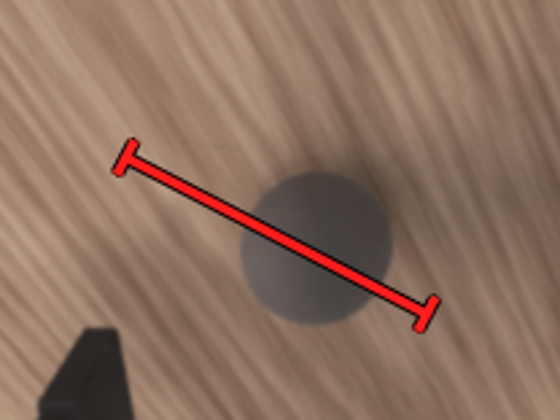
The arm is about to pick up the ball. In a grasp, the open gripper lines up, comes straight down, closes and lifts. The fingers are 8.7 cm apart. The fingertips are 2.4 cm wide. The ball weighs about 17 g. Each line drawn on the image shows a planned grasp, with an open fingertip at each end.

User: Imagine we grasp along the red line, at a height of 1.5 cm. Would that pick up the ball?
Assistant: Yes
